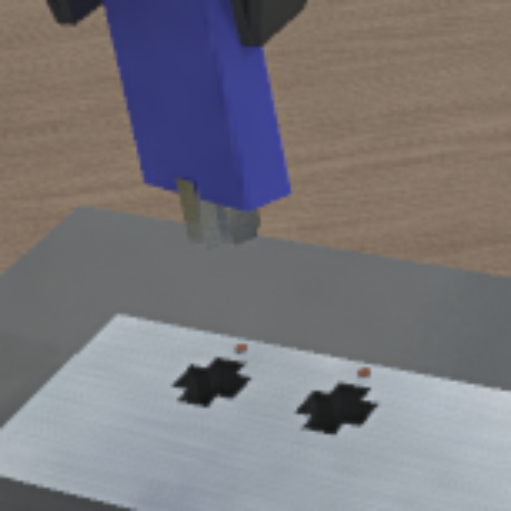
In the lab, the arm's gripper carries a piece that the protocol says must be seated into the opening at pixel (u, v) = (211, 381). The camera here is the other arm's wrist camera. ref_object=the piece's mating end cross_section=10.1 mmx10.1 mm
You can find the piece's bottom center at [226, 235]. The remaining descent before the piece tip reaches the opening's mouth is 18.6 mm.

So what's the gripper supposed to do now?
Swing the piece's top 11° toward the camera, pivoting on its bottom. Turn it 20° counterclockwise, as seen from its top. Shift the piece 7 mm left and 9 mm toward the camera. Then push it straight in.
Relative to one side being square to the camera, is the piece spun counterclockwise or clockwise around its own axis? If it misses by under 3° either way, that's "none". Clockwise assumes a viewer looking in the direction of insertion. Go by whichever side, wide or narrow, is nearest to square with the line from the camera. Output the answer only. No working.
counterclockwise
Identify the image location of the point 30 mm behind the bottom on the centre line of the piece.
[185, 43]
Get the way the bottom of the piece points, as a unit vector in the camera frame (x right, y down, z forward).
[0.14, 0.93, 0.34]
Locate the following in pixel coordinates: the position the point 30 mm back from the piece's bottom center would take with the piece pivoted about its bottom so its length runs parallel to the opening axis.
[184, 57]
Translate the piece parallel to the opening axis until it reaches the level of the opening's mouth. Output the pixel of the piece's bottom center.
[249, 336]
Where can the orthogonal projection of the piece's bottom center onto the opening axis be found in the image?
[186, 279]
